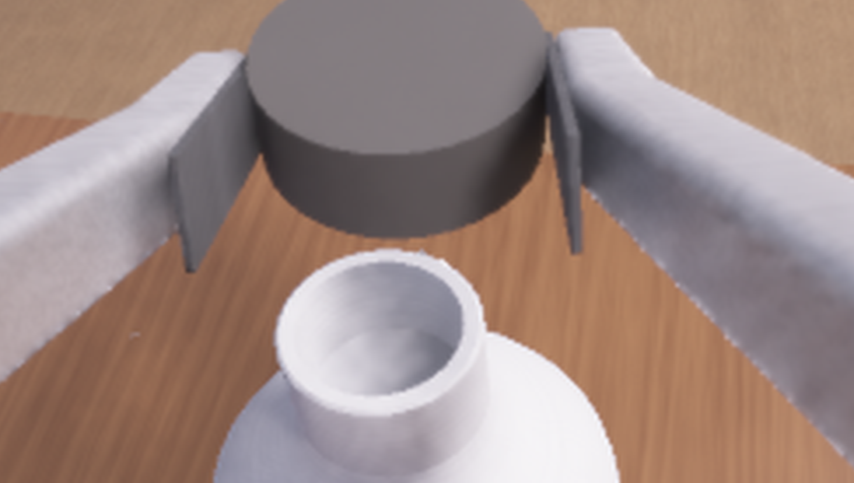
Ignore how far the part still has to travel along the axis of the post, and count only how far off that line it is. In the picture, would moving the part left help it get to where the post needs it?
Yes
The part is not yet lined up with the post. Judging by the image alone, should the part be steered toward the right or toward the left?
Toward the left
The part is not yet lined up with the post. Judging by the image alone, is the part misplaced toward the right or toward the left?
Toward the right
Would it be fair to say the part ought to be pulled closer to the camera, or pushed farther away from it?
pushed
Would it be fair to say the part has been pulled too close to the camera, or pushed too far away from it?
pulled
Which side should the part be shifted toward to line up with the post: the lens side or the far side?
the far side
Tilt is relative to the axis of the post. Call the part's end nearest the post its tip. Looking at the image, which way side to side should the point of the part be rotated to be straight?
Right
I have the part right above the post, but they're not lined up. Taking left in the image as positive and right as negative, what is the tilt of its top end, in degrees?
-3°
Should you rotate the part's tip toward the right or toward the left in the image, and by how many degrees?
Toward the right, 3°
